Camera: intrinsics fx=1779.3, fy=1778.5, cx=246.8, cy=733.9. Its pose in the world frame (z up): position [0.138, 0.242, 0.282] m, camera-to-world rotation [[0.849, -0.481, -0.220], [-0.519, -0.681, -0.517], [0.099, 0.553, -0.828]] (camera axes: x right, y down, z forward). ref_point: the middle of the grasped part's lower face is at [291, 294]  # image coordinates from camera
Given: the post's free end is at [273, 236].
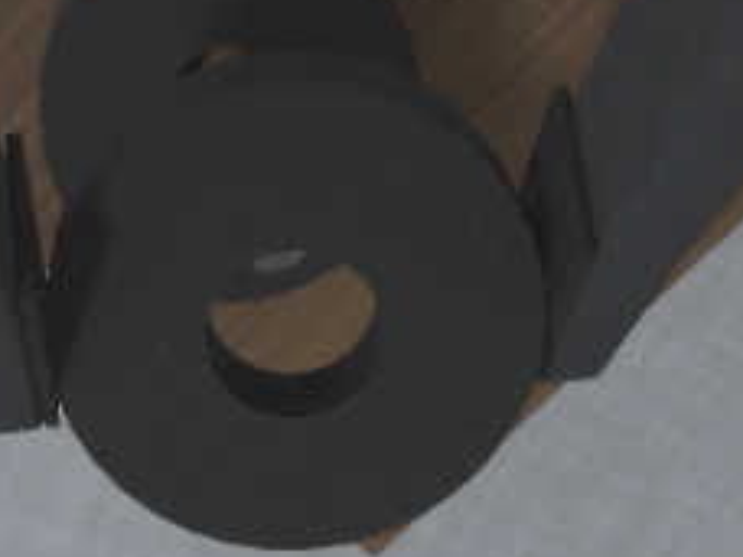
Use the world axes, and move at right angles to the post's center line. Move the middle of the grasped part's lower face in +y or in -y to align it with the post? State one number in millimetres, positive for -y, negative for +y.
-3
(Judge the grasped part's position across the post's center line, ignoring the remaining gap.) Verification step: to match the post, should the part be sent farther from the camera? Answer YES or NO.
NO
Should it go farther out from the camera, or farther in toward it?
Farther in toward the camera, 3 mm.
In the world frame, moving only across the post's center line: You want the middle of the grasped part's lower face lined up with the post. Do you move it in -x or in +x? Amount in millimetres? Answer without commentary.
+x, 1 mm
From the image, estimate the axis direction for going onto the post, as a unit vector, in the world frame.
[0.00, 0.00, -1.00]
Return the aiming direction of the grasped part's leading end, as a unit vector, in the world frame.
[0.11, 0.02, -0.99]
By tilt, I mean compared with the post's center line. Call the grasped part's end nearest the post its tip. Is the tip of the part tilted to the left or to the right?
The tip is tilted to the right.
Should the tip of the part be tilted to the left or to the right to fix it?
The tip should be tilted to the left.
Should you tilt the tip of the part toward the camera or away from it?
away
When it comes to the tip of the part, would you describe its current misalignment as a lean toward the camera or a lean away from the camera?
Toward
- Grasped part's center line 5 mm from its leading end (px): [292, 318]
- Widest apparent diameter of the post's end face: 73 px
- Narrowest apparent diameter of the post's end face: 70 px
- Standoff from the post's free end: 9 mm
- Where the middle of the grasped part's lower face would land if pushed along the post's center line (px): [280, 262]
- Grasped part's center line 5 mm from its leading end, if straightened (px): [297, 314]
